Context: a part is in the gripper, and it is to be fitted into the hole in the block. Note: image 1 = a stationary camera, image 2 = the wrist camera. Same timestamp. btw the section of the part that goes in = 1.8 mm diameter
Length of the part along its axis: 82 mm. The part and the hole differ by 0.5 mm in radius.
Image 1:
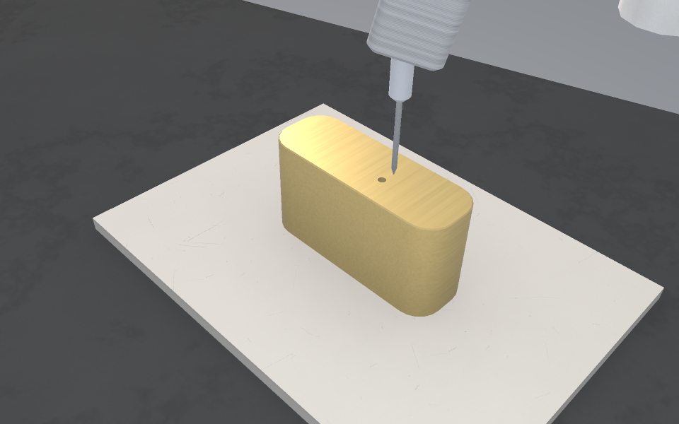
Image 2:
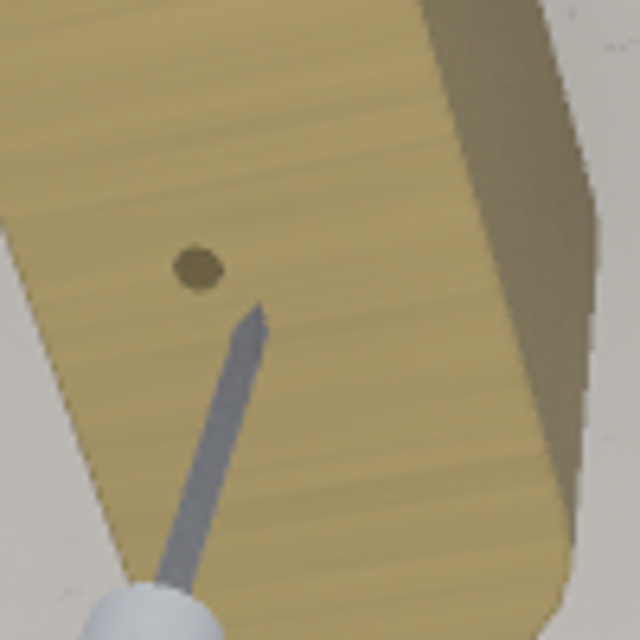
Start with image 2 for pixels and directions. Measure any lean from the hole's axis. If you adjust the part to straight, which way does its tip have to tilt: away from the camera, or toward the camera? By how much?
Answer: Away from the camera, 1.9 degrees
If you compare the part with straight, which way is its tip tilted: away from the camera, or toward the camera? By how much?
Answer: Toward the camera, 1.9 degrees
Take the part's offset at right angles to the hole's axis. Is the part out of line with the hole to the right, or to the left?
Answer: right
